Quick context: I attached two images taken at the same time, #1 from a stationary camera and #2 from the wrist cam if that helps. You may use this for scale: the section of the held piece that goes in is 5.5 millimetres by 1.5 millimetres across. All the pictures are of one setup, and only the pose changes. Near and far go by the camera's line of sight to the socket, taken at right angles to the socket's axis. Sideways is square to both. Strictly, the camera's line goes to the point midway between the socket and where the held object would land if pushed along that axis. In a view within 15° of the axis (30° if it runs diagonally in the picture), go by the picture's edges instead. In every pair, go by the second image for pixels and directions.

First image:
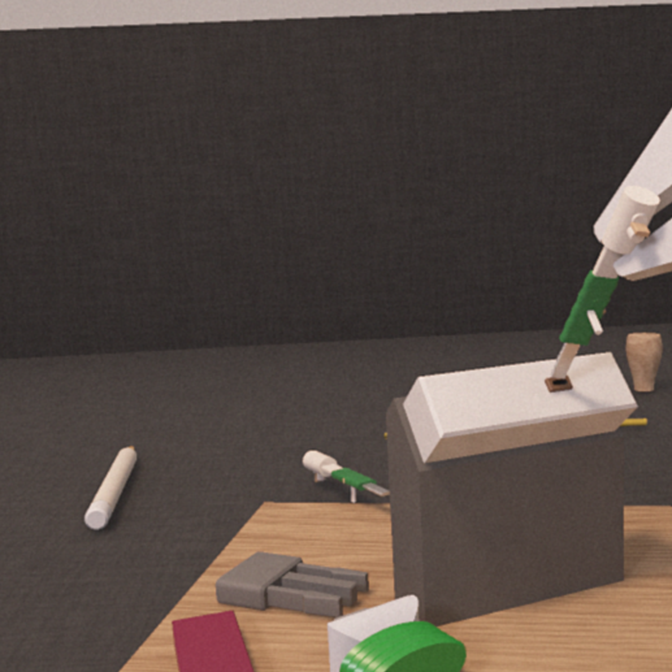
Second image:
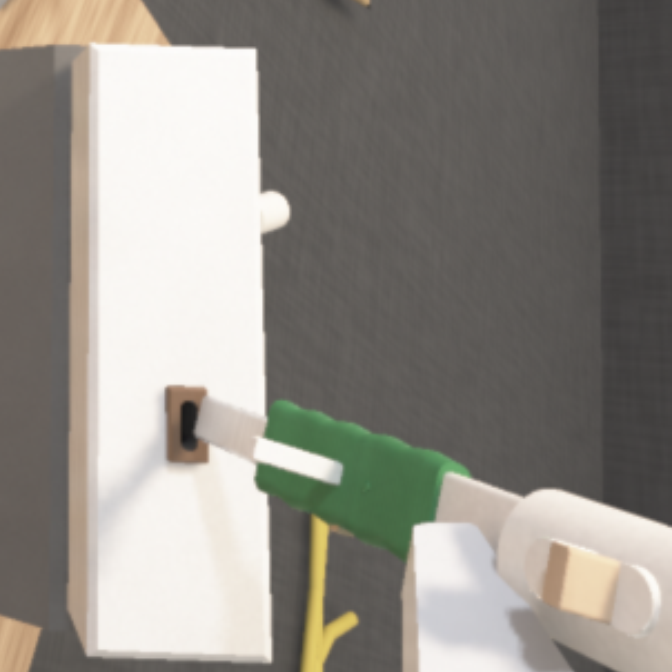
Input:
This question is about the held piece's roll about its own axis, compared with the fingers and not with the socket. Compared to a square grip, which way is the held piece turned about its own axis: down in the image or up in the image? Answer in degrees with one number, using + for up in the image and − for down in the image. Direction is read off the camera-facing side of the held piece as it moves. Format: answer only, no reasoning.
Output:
18.0
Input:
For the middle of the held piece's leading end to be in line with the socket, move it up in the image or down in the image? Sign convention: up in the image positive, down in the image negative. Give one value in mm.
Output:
-1.3
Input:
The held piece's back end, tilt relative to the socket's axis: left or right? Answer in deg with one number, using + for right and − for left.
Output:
14.8

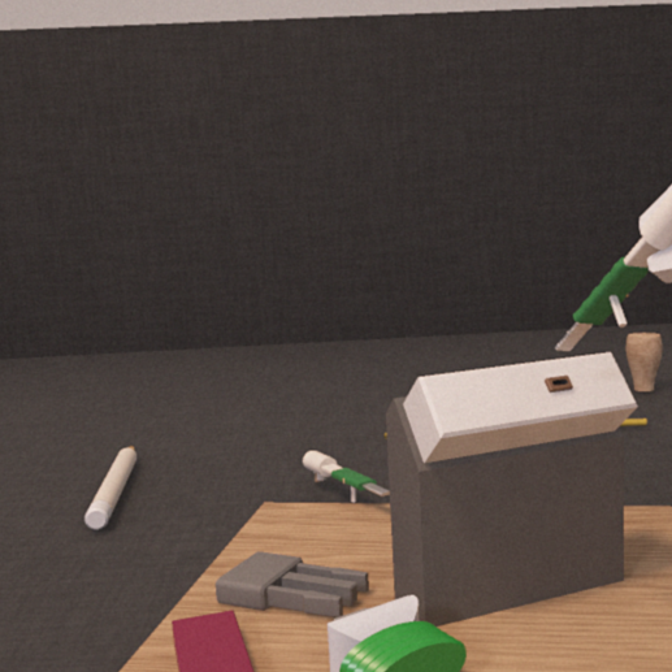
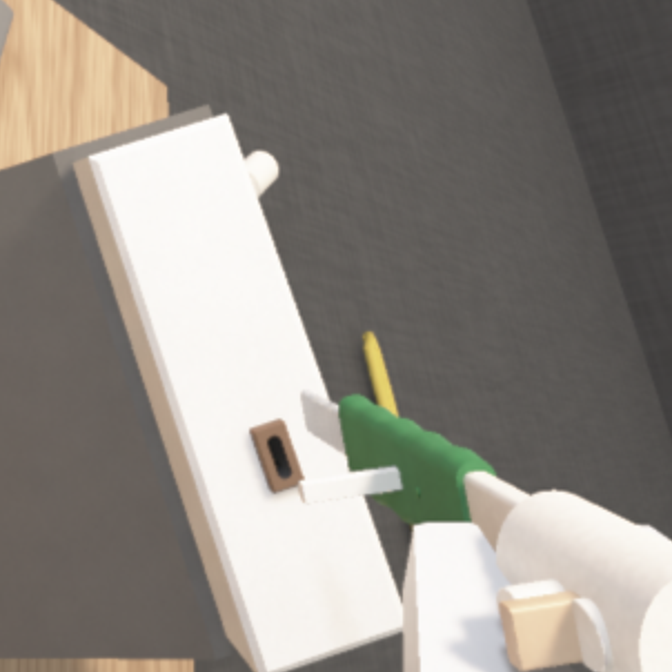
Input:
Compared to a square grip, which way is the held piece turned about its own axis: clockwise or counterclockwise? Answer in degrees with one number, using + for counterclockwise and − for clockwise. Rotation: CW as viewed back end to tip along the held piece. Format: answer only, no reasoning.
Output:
8.0
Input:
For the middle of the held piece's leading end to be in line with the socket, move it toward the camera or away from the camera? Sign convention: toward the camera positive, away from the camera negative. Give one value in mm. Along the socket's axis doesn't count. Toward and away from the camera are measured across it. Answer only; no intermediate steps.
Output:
-7.5
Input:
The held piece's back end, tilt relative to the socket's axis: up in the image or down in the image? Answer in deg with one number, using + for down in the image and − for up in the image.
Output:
2.5

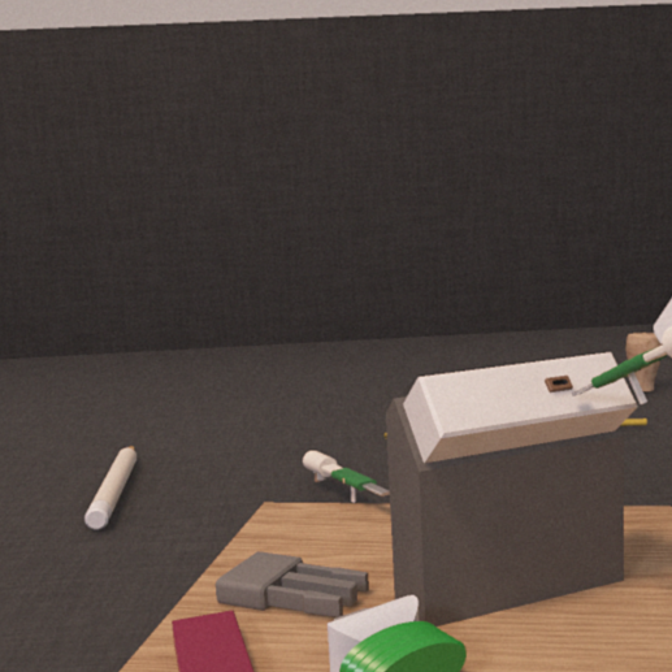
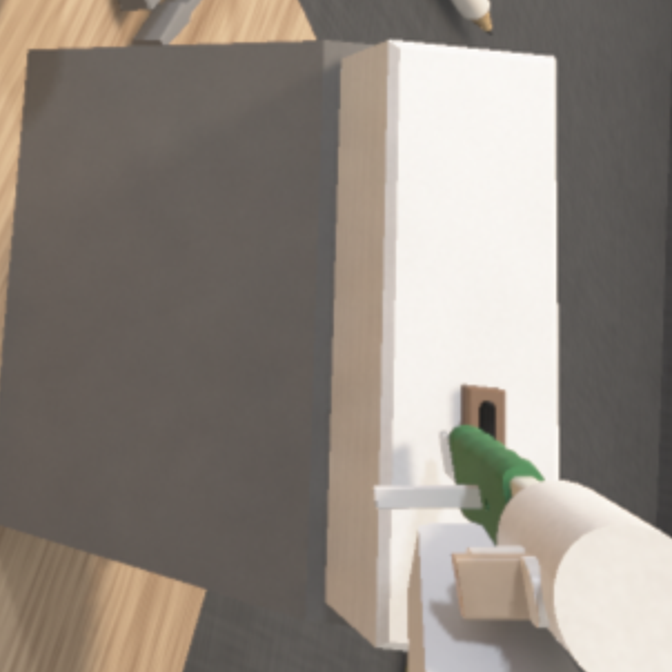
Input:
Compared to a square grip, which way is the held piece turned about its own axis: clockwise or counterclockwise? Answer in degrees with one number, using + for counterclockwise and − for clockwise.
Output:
3.7
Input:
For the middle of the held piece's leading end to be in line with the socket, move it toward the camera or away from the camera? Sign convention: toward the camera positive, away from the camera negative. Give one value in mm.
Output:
-5.0
